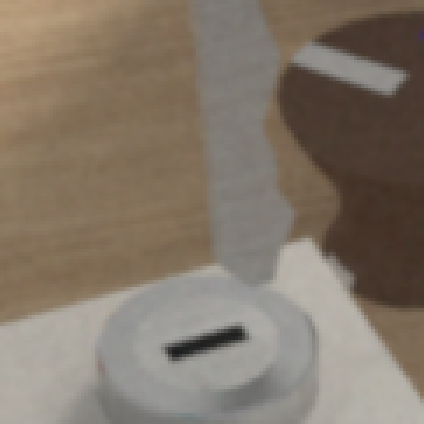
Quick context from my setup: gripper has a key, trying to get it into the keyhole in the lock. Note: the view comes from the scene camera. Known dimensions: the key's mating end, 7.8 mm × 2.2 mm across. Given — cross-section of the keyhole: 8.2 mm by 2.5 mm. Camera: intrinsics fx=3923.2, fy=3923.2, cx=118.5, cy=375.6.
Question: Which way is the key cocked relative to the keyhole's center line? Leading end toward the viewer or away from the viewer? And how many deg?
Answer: 7° toward
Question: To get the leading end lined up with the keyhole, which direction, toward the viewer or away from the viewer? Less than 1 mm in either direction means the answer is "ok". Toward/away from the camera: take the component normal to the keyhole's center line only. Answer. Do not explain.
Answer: Toward
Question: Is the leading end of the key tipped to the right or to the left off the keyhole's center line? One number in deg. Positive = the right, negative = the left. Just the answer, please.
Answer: 3
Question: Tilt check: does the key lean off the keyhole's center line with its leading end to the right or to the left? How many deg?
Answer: 3° right
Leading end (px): [258, 279]
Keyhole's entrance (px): [206, 343]
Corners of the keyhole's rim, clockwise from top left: [161, 346], [240, 324], [251, 339], [171, 363]
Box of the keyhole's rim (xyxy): [161, 324, 251, 363]
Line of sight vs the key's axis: 57°
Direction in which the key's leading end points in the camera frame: [0.09, 0.82, 0.56]
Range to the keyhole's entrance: 37.0 cm
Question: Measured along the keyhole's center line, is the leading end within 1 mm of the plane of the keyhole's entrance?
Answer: No
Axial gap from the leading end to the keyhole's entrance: 6.0 mm
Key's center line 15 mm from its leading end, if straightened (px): [255, 152]
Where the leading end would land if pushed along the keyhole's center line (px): [259, 328]
